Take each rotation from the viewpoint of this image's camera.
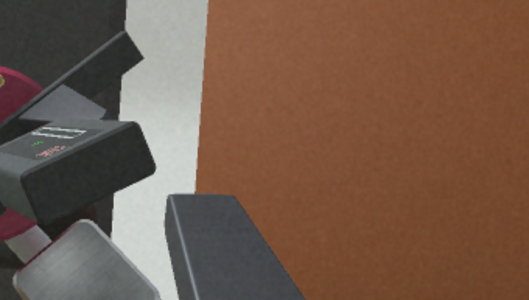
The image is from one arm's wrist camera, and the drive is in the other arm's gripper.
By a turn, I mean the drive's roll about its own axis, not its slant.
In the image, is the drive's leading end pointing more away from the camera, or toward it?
Toward
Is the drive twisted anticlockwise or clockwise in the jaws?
Clockwise
